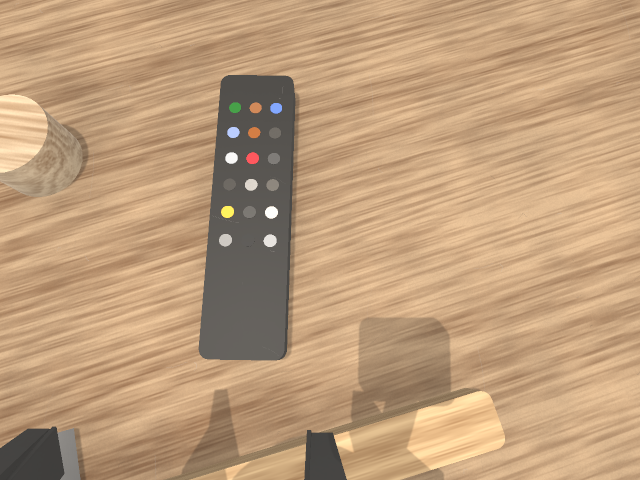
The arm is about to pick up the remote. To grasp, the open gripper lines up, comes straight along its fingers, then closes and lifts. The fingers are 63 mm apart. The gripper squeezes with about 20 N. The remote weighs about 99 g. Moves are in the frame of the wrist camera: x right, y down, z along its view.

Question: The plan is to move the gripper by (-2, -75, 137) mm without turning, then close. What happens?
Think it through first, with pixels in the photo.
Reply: Open fingertips: (200, 202) and (311, 203)
Their height above the table: 11 mm
Way in: clear.
The fingers overlap it by 12 mm from their tips.
Width at the pads: 43 mm
Once gripped, the pads press on it head-on.
Weight: about 99 g
Center of mass: (252, 210)
The pads can hold that.
Answer: It's held firmly, and lifts cleanly.

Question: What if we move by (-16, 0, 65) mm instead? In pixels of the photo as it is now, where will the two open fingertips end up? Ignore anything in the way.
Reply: (116, 373) and (272, 375)
